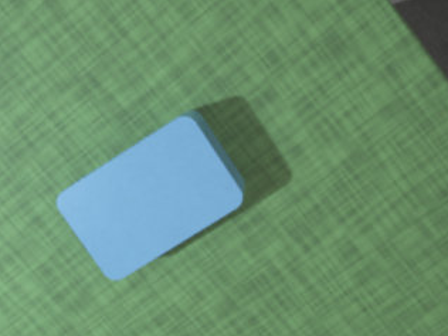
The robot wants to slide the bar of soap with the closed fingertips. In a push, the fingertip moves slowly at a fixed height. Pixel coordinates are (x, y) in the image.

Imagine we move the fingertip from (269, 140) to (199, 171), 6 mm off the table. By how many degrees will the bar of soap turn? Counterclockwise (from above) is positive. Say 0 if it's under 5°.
0

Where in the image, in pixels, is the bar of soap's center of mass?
(154, 193)
